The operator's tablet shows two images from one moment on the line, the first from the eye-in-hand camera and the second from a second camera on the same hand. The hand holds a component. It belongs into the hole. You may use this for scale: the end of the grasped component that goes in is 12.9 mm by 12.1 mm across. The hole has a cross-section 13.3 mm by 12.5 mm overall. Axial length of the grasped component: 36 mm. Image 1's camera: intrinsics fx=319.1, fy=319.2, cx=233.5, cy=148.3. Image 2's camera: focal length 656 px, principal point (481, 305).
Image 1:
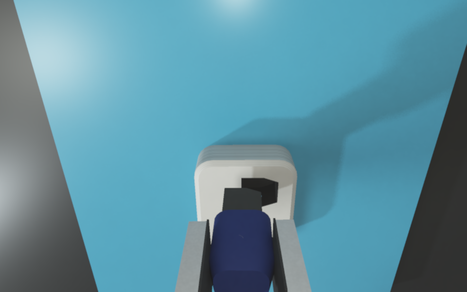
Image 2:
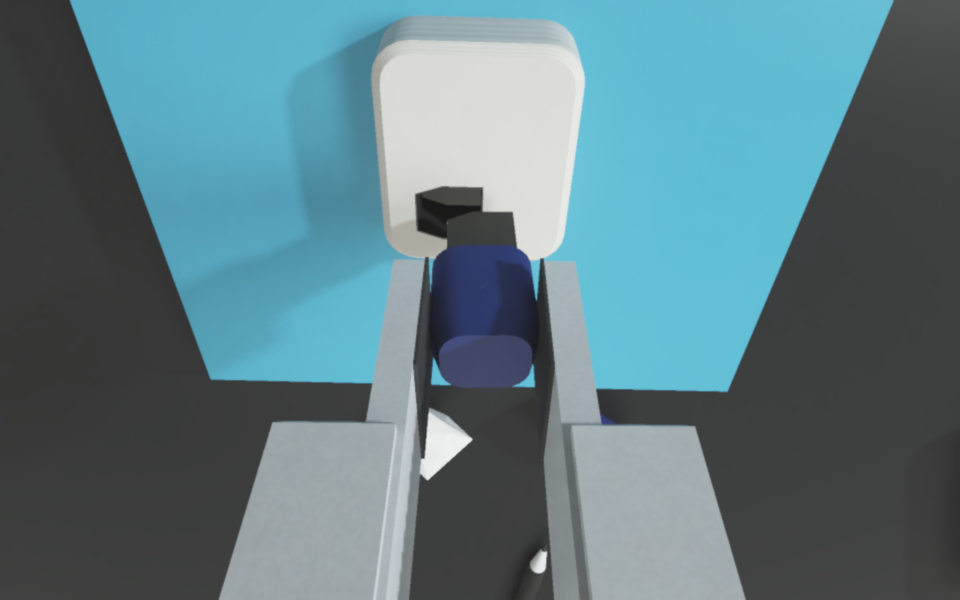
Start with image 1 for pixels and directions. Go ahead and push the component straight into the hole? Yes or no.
No. Tilt the component's tail end 2 deg to the right, pivoting on its tip. Move the component 6.4 mm to the right and 1.4 mm away from the viewer. Then push it straight in.
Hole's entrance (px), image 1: (259, 192)
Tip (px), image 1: (243, 201)
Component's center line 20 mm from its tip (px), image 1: (242, 242)
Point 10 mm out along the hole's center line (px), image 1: (261, 208)
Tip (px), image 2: (479, 236)
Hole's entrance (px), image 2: (449, 213)
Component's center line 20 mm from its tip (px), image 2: (482, 300)
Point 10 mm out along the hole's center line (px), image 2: (447, 242)
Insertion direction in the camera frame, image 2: [0.01, -0.67, 0.74]
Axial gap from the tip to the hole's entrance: 6.6 mm
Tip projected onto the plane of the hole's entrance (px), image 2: (480, 218)
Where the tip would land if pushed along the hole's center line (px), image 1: (242, 190)
